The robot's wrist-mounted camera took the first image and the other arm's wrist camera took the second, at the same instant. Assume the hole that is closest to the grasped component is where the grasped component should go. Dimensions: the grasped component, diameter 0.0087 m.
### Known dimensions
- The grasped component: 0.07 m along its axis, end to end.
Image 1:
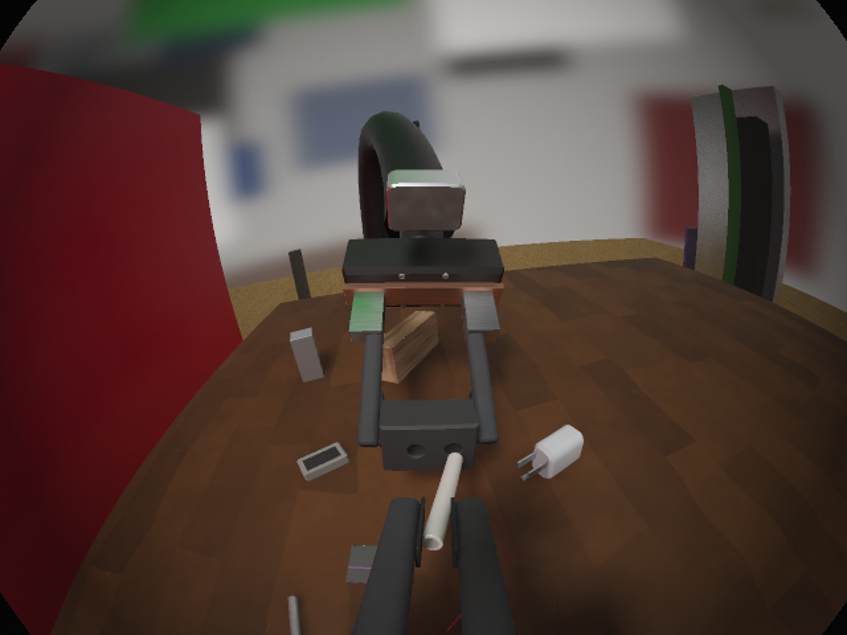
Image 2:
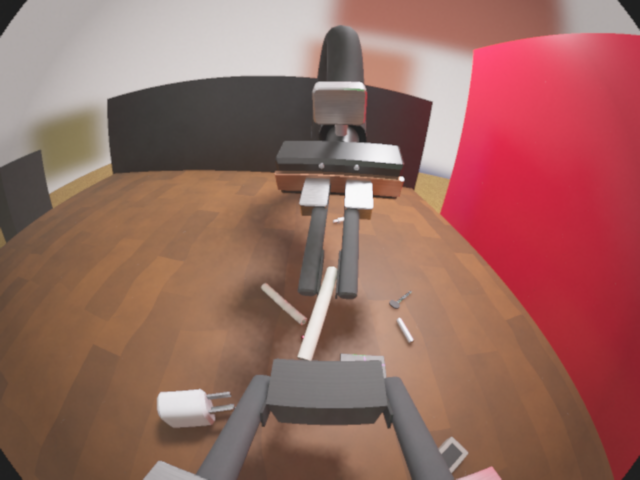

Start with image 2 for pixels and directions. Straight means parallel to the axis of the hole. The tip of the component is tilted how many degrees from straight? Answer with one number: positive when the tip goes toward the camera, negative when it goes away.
-17°
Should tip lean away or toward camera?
toward
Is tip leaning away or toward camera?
away
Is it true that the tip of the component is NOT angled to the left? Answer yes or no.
no
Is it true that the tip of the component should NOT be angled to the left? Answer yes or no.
yes
